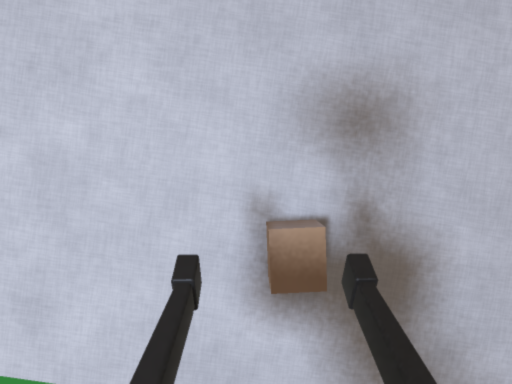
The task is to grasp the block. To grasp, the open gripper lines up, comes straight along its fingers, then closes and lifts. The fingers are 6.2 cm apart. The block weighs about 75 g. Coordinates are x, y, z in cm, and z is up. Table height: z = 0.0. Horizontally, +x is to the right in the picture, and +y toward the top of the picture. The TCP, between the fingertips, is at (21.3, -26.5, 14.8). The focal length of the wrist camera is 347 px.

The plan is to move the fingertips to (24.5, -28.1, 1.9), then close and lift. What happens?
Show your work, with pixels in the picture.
Open fingertips: (262, 243) and (339, 243)
Their height above the table: 1.9 cm
Way in: clear.
The fingers overlap it by 2.9 cm from their tips.
Width at the pads: 4.2 cm
Once gripped, the pads press on it head-on.
Weight: about 75 g
Center of mass: (294, 254)
The pads can hold that.
Answer: It's held firmly, and lifts cleanly.

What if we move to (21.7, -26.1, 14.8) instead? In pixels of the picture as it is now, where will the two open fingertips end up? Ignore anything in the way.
(208, 261) and (351, 261)

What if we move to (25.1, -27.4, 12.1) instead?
(282, 271) and (402, 270)

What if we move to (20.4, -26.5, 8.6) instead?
(200, 240) and (301, 240)

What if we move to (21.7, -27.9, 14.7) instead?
(210, 300) and (351, 299)

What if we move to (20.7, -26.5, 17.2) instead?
(174, 288) and (345, 287)

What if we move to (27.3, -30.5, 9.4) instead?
(314, 310) and (417, 309)

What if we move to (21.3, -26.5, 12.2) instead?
(207, 254) and (329, 254)

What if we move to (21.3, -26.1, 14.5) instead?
(201, 258) and (342, 258)
